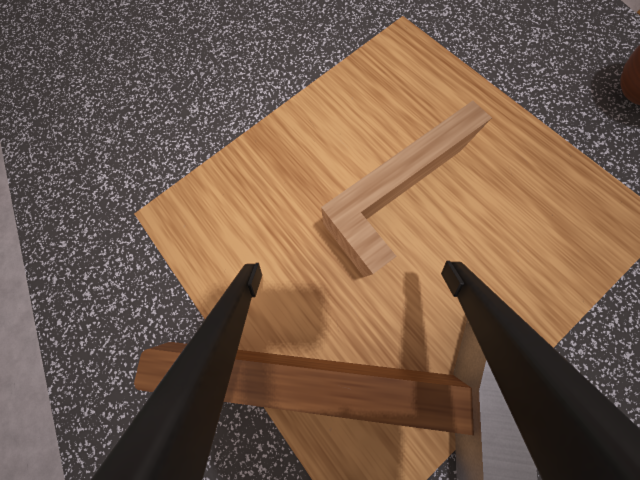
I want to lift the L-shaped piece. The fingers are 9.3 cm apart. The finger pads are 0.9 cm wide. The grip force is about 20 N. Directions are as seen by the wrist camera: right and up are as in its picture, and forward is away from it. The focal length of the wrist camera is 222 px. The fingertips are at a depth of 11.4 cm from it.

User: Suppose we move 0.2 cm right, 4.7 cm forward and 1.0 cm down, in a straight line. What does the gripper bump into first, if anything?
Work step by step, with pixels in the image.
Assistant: Path of the gripper's tip: (350, 267) to (344, 273)
Height above the table: 3.7 cm to -1.1 cm
After 3.5 cm, a finger hits the table at (277, 277).
Answer: The table

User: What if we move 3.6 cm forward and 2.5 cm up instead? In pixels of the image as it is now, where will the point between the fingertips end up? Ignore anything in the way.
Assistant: (343, 223)

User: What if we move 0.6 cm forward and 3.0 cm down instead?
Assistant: (348, 321)

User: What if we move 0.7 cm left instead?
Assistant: (336, 267)

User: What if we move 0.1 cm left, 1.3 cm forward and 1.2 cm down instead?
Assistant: (345, 285)

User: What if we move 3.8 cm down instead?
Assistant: (350, 340)

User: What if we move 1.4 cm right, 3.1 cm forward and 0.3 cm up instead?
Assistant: (364, 256)
